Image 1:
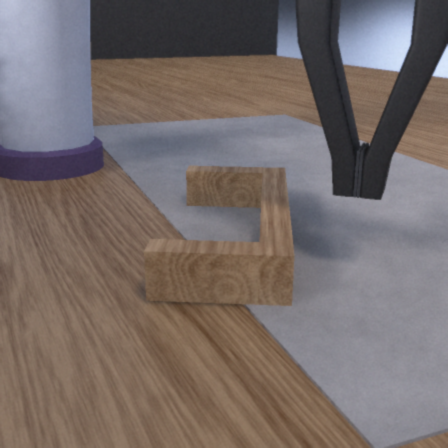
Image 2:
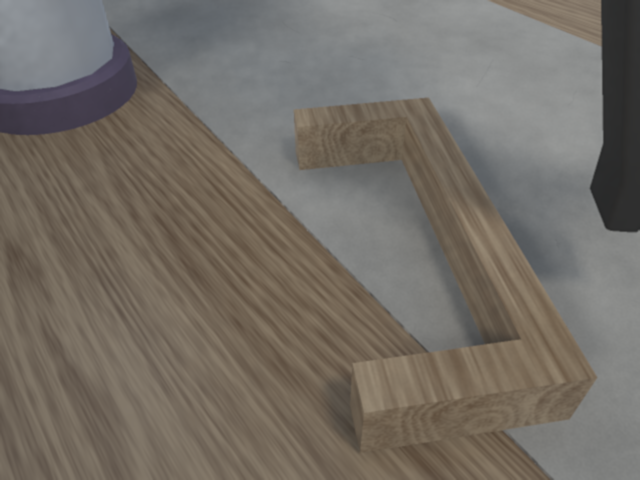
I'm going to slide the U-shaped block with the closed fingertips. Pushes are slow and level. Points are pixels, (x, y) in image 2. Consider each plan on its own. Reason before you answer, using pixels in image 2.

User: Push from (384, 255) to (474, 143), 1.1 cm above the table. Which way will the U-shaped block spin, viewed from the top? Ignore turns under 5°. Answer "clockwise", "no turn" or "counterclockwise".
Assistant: Center of mass: (433, 228)
Looking along the push, its line passes 0.9 cm left of the center of mass.
Pushing on the left turns it clockwise.
Answer: clockwise

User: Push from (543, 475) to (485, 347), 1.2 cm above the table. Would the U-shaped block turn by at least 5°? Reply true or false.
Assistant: Center of mass: (433, 228)
Looking along the push, its line passes 0.1 cm left of the center of mass.
That leaves almost no lever to turn it.
Answer: false

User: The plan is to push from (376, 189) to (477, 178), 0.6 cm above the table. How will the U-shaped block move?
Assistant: Center of mass: (433, 228)
Looking along the push, its line passes 3.4 cm left of the center of mass.
Pushing on the left turns it clockwise.
Answer: It slides, and turns clockwise by about 25° (seen from above).

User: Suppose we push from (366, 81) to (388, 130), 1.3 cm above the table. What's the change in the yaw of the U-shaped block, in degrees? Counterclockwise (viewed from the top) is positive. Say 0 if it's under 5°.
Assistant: Center of mass: (433, 228)
The line of the push goes through the center of mass.
That leaves almost no lever to turn it.
Answer: 0

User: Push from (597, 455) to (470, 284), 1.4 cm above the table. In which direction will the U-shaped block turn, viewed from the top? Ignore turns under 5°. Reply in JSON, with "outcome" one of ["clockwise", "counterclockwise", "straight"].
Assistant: Center of mass: (433, 228)
Looking along the push, its line passes 0.3 cm left of the center of mass.
That leaves almost no lever to turn it.
Answer: {"outcome": "straight"}
